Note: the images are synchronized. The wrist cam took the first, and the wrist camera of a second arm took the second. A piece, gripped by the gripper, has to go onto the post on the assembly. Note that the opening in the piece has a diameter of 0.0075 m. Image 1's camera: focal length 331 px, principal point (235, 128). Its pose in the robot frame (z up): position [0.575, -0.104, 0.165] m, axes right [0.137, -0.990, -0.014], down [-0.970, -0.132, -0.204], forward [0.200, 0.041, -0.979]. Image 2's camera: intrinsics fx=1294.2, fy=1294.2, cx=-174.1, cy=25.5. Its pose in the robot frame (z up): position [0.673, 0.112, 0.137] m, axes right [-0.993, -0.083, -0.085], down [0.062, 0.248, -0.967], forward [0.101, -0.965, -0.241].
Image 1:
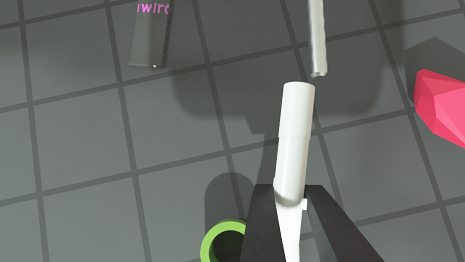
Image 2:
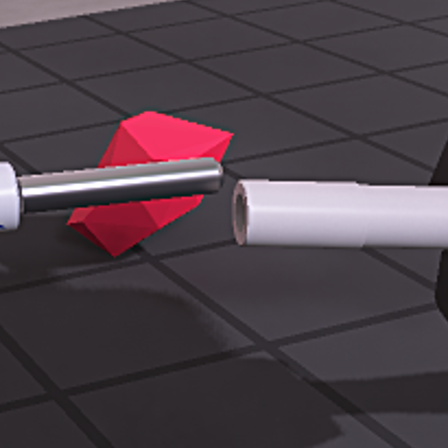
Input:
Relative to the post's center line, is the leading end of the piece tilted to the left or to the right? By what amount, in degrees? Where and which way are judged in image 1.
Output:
8° right

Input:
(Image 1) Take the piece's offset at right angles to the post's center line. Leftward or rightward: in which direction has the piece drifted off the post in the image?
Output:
Leftward

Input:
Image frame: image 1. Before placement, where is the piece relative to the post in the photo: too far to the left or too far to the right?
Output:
It's too far to the left.

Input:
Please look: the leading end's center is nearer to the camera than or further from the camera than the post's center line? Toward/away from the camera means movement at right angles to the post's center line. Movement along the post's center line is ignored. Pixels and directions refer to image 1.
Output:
Further

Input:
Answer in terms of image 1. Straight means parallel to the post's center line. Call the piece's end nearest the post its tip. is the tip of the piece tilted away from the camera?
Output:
no

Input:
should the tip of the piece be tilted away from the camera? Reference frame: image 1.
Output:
yes

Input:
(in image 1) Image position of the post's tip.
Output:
(319, 77)

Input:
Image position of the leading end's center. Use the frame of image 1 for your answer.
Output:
(299, 86)

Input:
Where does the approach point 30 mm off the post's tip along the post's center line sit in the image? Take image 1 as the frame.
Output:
(324, 154)

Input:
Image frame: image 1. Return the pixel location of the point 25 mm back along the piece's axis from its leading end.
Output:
(293, 147)

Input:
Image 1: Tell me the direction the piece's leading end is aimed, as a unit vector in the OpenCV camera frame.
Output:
[0.12, -0.99, 0.12]

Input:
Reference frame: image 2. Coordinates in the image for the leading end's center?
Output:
(239, 213)

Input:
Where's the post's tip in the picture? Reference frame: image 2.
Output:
(219, 174)

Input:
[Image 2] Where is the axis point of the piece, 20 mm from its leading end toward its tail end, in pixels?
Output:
(348, 215)

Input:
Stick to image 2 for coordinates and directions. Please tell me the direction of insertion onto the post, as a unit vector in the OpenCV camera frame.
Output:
[-0.99, 0.10, -0.04]

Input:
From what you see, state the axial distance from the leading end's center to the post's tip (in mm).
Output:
1.4

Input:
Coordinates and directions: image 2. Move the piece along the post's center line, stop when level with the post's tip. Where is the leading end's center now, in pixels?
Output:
(232, 213)

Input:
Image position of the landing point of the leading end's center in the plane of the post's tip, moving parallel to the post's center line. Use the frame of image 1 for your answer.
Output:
(299, 82)

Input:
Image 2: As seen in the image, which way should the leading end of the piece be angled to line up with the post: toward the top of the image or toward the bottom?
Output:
bottom

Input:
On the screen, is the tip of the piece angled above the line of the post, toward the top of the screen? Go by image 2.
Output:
Yes
